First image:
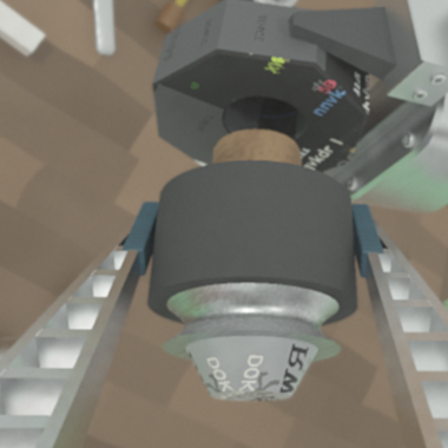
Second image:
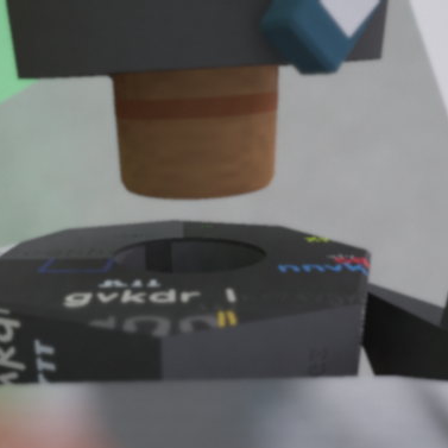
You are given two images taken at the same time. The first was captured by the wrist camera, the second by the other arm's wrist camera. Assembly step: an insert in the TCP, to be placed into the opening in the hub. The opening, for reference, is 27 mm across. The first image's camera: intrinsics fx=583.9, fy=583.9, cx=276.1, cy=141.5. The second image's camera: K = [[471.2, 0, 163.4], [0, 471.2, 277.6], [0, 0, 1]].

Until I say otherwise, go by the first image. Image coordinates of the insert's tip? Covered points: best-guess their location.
(257, 151)
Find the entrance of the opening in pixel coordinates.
(264, 123)
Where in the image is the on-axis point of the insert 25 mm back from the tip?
(255, 229)
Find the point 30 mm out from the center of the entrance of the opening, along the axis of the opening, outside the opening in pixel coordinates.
(253, 207)
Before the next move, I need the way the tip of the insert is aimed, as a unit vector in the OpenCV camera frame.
[0.01, -0.86, 0.51]
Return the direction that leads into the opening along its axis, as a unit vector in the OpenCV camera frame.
[0.10, -0.82, 0.57]
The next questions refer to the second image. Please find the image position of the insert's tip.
(196, 182)
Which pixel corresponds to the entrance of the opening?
(188, 252)
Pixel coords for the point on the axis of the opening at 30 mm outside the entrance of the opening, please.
(187, 68)
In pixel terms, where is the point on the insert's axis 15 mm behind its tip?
(194, 89)
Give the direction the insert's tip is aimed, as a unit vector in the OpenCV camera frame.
[0.05, 0.92, 0.39]
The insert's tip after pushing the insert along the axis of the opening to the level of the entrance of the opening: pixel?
(197, 250)
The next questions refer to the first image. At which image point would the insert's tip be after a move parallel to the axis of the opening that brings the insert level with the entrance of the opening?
(261, 119)
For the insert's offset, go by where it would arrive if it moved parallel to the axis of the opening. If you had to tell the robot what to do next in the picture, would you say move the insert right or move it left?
I'd say move it right.
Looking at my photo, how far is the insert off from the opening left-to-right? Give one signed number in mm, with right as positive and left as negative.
-1.0 mm
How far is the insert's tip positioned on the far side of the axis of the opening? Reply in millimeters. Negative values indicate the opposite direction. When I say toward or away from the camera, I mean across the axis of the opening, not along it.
-2.1
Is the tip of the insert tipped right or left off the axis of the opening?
left
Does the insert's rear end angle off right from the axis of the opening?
yes
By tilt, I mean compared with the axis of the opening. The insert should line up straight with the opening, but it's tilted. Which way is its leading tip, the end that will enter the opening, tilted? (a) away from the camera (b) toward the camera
b
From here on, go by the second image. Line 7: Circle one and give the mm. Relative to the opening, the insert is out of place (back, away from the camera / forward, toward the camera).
Back, away from the camera, 1.8 mm
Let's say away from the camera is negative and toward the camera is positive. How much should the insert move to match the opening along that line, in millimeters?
+1.8 mm
